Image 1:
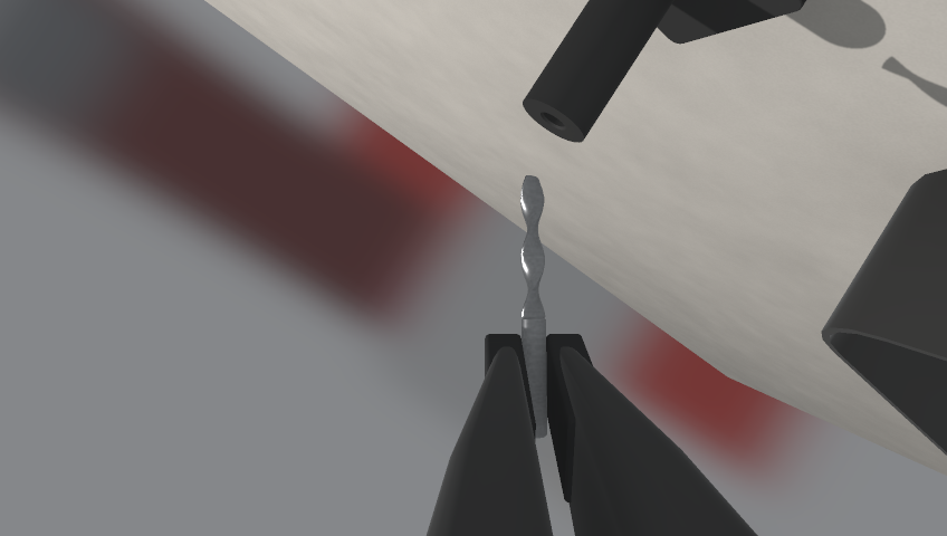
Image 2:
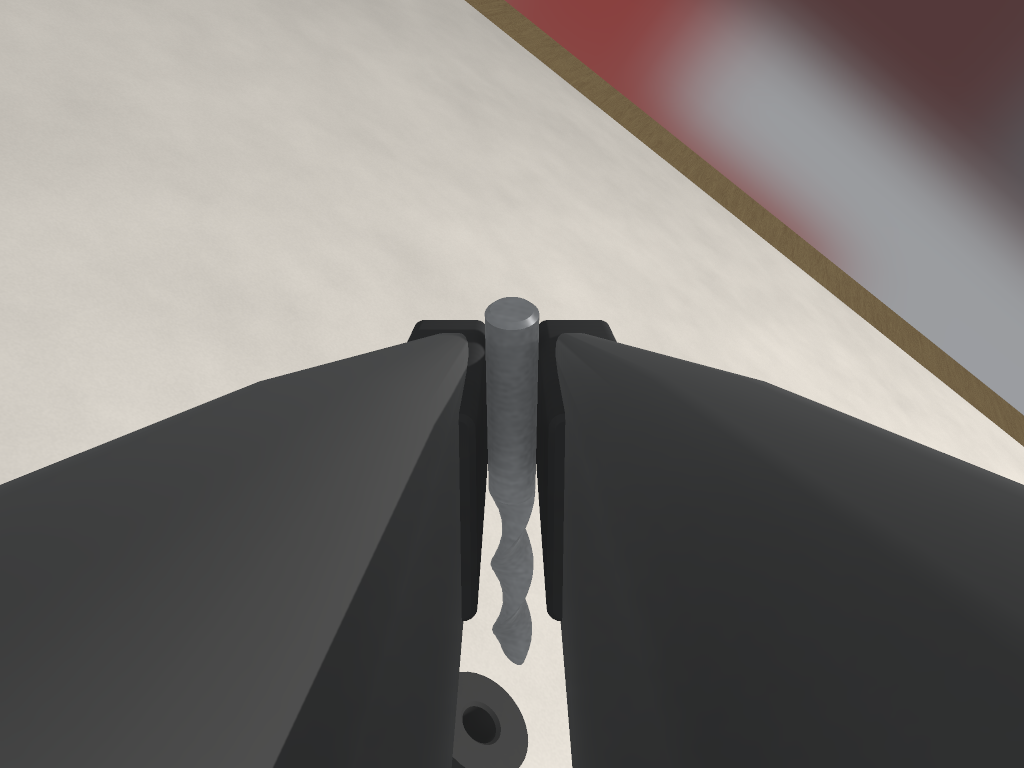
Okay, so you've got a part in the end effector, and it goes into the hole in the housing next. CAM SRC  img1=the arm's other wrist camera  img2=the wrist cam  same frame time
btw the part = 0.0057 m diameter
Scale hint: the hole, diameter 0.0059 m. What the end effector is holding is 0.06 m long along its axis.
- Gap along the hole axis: 13.2 mm
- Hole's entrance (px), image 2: [481, 722]
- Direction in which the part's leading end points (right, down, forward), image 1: [0.00, -0.99, 0.11]
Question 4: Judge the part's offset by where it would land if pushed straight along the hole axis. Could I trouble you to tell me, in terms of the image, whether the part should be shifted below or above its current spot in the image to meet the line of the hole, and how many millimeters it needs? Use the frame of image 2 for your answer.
Below, 4.5 mm
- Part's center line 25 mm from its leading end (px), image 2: [511, 534]
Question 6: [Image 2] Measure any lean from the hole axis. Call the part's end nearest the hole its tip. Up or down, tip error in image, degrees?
Down 24°
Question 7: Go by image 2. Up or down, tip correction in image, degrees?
Up 24°
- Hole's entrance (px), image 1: [552, 121]
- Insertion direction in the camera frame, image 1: [0.54, -0.84, 0.04]
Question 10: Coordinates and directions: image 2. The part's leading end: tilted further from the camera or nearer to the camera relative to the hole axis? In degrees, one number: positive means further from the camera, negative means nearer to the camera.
24
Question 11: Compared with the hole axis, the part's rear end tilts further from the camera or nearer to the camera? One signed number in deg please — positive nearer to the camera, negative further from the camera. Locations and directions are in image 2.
24
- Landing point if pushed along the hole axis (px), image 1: [561, 132]
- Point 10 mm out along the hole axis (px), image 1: [529, 156]
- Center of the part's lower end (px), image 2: [511, 649]
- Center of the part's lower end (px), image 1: [532, 177]
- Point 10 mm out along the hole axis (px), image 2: [517, 688]
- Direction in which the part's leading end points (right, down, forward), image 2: [0.00, 0.77, 0.64]
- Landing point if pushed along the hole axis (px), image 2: [464, 696]
